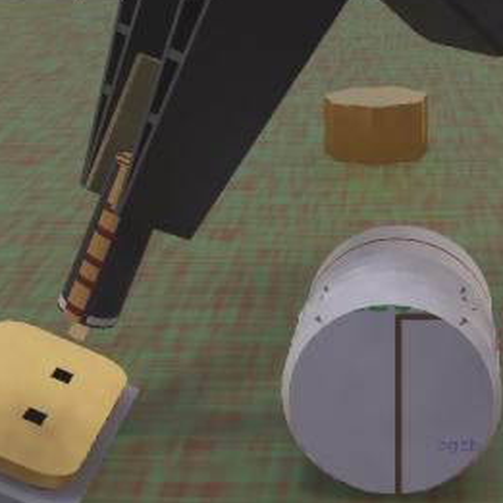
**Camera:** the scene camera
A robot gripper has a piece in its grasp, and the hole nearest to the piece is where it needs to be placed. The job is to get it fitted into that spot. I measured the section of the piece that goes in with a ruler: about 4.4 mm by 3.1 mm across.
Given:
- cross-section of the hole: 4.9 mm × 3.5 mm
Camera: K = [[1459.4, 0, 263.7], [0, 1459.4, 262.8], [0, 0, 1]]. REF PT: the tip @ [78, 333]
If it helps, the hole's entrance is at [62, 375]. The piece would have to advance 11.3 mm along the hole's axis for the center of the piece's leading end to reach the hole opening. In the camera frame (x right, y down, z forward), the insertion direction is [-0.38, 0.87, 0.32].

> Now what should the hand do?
Shift the piece 4.4 mm away from the camera. Then guide it straight in.

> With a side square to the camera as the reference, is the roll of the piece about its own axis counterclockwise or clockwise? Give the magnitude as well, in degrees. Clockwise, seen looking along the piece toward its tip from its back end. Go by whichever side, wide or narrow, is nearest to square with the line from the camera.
Can't tell exactly from this view: somewhere between 25° clockwise and 13° counterclockwise. A closer look or another angle would help.

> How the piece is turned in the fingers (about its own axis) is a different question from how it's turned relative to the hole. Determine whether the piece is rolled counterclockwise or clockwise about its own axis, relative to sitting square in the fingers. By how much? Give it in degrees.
Can't tell exactly from this view: probably between 35° clockwise and 3° counterclockwise. A closer look or another angle would help.
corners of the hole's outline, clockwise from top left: [57, 367], [73, 374], [67, 384], [50, 376]
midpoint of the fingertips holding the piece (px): [133, 211]
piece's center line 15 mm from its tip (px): [106, 263]
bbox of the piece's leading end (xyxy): [68, 326, 89, 341]
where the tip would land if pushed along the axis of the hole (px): [58, 385]
